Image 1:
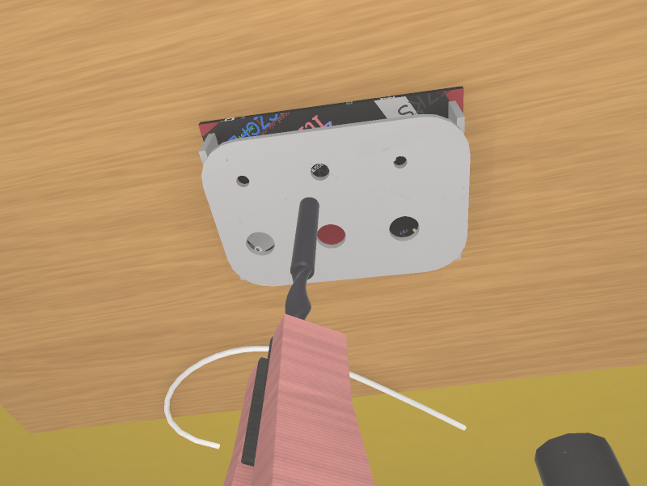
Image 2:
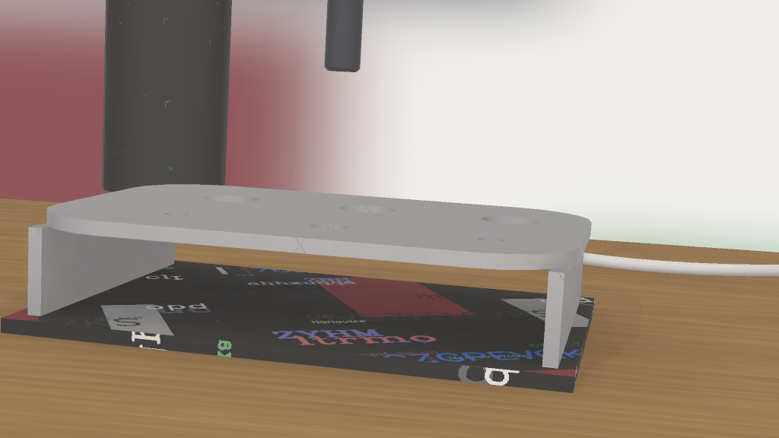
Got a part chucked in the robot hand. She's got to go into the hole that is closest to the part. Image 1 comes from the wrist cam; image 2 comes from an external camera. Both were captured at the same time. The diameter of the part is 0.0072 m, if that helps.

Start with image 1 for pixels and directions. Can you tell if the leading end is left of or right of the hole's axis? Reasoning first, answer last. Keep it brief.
Leading end at (309, 204), hole at (320, 172)
Gap along the axis ≈ 32.3 mm
Pushed straight in, it lands at (313, 164)
Its miss has a component of 7.1 px left
Scale that way ≈ 2.37 px/mm
Offset = 7.1 / 2.37 = 3.0 mm
Answer: left
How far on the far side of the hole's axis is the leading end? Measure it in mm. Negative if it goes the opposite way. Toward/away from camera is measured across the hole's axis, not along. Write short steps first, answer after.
Image 1: leading end at (309, 204), hole at (320, 172)
Image 2: leading end at (342, 71), hole at (329, 226)
Let g be the gap along the axis, d the offset away from image 1's camera, and s the offset to the right in image 1
s ≈ -3.0 mm
In image 1 it looks 12.0 mm out along the axis: 0.46 g + 0.89 d + 0.01 s = 12.0
In image 2 it looks 31.4 mm out along the axis: 0.99 g + 0.12 d + 0.06 s = 31.4
Solving: g = 32.3 mm, d = -3.2 mm
Answer: -3.2
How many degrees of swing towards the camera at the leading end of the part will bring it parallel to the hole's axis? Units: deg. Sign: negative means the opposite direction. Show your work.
Leading end at (309, 204)
50 mm back along its center line: (299, 298)
If it were straight, that would be at (300, 299)
The difference has a component of 0.3 px towards the camera
At about 2.65 px/mm, that's 0.3 / 2.65 = 0.1 mm
Its tail end leans asin(0.1 / 50) = 0° that way
Answer: 0
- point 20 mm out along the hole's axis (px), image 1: (318, 196)
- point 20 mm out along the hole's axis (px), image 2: (334, 130)
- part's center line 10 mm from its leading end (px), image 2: (344, 21)
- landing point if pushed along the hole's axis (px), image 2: (334, 229)
